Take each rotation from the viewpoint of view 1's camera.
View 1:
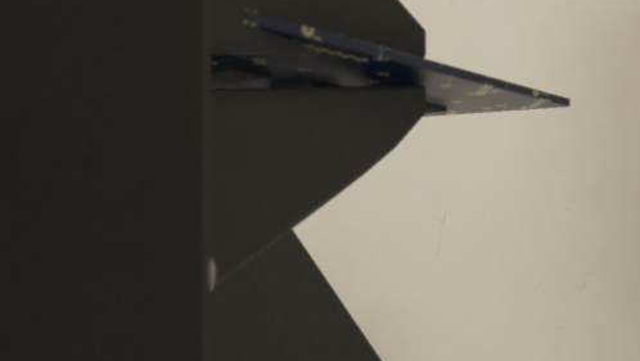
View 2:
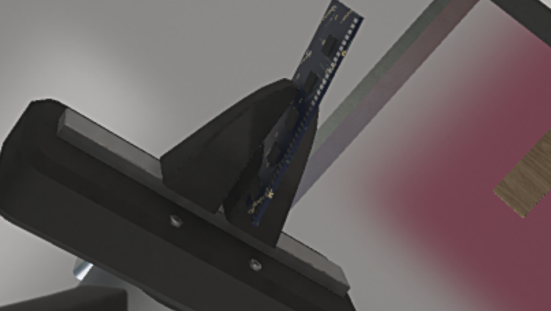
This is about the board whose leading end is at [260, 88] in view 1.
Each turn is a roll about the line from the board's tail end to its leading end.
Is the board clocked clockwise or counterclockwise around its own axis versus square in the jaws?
clockwise
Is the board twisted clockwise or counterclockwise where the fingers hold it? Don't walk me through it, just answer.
clockwise
